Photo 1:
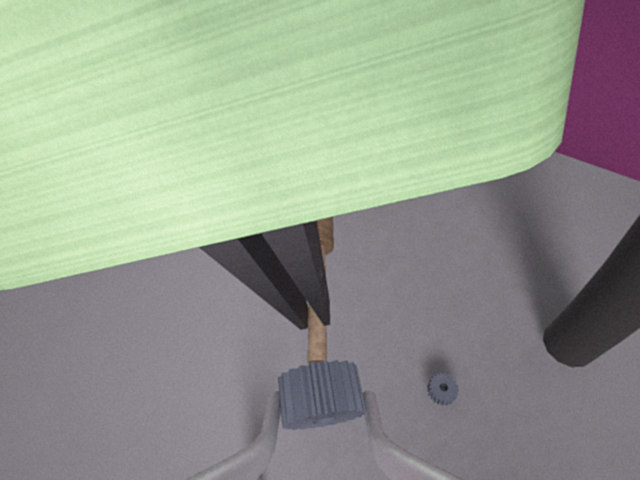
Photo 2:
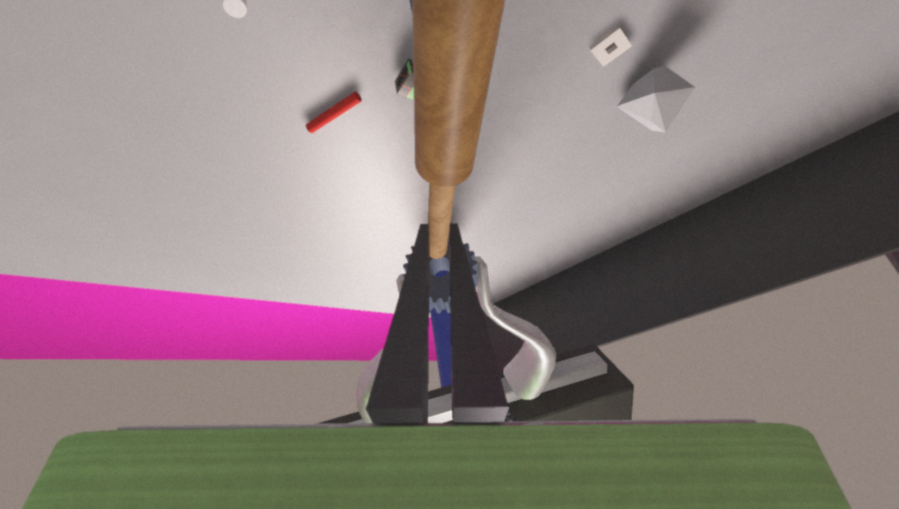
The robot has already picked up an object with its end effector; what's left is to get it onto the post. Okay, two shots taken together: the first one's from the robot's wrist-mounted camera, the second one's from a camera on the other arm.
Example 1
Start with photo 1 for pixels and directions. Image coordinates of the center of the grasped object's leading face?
(317, 373)
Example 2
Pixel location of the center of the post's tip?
(317, 362)
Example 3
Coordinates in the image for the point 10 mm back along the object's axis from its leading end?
(322, 405)
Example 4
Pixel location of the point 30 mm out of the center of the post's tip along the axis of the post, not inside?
(317, 463)
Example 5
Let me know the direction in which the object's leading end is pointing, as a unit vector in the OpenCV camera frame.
[-0.16, -0.81, 0.56]
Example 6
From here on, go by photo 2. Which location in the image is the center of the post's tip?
(436, 249)
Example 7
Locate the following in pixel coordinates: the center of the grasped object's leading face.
(439, 266)
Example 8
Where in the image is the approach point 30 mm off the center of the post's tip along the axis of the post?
(433, 281)
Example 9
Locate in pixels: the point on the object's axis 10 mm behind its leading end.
(442, 275)
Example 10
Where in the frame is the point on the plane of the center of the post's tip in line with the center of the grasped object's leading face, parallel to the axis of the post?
(440, 260)
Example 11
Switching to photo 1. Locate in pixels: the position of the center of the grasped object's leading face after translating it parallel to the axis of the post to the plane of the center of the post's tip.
(317, 358)
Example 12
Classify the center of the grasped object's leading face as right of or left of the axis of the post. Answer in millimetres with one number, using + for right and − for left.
0.1
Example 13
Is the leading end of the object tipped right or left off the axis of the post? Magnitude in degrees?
9° left
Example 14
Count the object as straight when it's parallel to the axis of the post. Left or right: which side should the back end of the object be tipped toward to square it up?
Left
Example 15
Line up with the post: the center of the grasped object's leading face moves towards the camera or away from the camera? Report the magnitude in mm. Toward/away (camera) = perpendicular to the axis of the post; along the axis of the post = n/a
4.4 mm away
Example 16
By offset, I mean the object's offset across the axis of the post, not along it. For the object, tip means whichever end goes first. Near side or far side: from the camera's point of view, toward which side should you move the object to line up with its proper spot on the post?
Far side
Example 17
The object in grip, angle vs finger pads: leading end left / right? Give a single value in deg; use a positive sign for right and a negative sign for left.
-9
